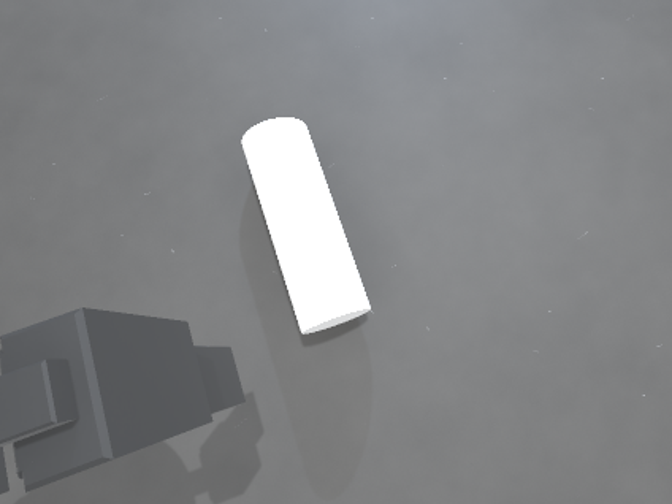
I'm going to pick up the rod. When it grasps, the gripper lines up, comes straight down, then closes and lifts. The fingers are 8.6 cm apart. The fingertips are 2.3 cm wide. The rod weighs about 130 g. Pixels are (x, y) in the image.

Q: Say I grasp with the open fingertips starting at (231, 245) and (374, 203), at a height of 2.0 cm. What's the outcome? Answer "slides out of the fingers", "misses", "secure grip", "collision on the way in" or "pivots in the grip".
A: secure grip
